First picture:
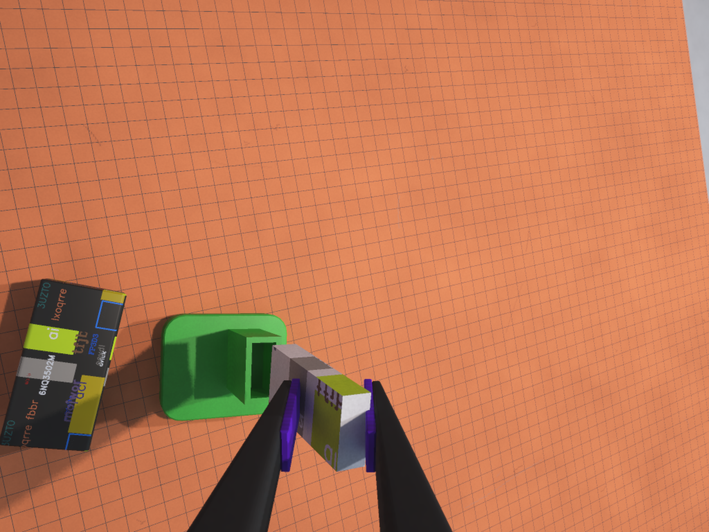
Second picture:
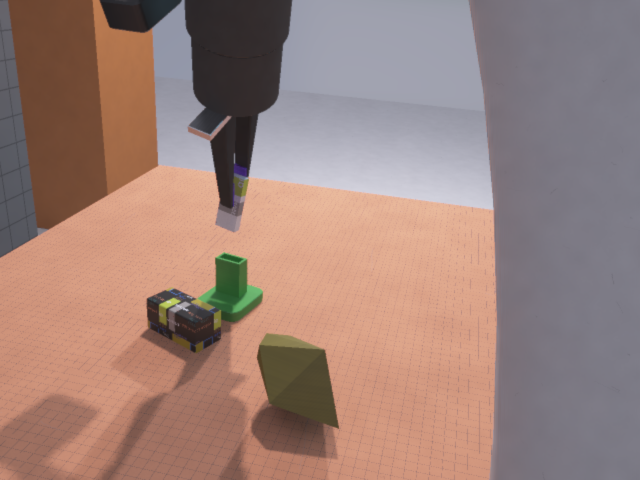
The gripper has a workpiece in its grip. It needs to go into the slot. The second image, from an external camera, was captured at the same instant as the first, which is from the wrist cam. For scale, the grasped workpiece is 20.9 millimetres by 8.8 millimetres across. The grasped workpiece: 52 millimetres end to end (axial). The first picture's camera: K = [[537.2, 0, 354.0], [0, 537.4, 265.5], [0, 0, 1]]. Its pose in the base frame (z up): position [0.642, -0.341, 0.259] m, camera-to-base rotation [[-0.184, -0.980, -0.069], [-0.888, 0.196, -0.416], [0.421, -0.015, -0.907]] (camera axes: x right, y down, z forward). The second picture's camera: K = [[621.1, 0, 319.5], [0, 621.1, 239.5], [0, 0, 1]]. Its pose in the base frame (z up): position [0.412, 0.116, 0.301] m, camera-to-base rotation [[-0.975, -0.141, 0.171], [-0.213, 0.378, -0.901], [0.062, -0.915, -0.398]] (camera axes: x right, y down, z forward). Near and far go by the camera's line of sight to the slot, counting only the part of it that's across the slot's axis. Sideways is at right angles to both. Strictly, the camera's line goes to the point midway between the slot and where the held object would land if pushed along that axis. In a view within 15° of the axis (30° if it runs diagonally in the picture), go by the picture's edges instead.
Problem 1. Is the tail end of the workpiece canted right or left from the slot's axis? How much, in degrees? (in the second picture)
Right, 10°

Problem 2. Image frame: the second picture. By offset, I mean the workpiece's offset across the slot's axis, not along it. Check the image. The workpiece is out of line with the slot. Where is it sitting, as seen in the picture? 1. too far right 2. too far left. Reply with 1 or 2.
2

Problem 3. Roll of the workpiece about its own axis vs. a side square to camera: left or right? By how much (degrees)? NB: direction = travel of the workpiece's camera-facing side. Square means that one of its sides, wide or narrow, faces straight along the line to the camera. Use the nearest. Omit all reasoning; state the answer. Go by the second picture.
Left, 29°
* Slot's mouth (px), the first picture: x=263, y=370
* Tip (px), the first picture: x=282, y=373
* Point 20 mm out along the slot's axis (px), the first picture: x=278, y=378
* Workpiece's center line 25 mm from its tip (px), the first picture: x=312, y=398
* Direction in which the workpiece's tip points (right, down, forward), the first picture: [-0.49, -0.13, 0.86]
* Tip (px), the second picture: x=227, y=227
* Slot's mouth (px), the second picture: x=231, y=258
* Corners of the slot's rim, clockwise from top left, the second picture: x=218, y=257, x=224, y=253, x=244, y=258, x=238, y=262
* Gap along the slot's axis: 31.1 mm
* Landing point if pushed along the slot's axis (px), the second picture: x=226, y=257
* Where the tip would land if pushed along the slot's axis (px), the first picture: x=259, y=360
